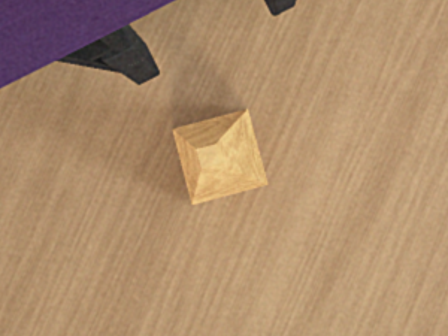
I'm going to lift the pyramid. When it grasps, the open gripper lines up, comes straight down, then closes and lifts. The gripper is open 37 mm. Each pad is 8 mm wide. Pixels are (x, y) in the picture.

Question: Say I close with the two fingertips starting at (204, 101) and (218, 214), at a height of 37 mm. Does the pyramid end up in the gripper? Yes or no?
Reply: Yes
